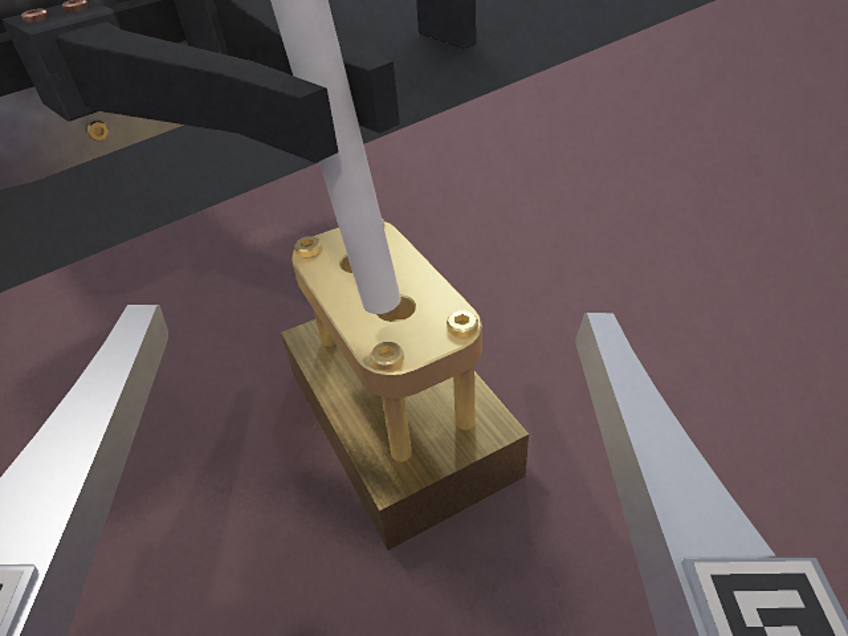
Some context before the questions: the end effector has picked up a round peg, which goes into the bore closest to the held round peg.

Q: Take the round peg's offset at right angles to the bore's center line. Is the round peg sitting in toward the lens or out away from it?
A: in

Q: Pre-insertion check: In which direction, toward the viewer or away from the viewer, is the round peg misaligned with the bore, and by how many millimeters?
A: Toward the viewer, 6.6 mm

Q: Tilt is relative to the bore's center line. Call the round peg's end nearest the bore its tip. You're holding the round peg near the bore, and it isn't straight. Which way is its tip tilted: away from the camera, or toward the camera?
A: toward

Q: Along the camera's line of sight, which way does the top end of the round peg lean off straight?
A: Away from the camera

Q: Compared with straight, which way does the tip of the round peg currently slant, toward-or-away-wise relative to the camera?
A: Toward the camera

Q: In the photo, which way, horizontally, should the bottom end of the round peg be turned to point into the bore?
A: Left

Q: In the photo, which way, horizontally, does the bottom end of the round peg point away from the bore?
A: Right

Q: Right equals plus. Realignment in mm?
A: 2.7 mm

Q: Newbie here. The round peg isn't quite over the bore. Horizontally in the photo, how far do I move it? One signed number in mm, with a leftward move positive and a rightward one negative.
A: -2.7 mm

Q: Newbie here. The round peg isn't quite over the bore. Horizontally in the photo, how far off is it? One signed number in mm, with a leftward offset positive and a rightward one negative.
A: +2.7 mm
